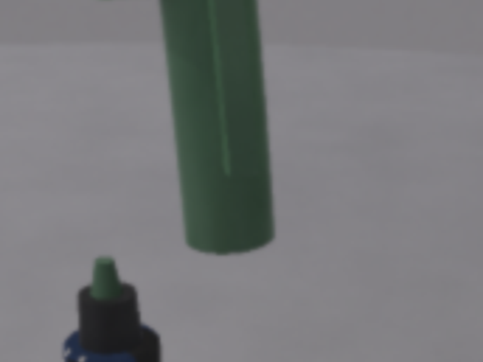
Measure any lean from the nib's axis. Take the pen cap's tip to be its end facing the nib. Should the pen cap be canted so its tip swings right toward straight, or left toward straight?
Left
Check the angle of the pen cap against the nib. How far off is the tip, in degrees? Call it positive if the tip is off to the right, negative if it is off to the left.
+2°
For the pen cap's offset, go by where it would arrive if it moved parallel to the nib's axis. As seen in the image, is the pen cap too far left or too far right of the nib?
Too far right
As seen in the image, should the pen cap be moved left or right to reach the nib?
Left
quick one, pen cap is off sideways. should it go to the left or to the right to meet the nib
to the left
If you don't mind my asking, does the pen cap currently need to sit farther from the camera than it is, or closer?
farther
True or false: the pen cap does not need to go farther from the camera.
False
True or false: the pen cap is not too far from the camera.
True
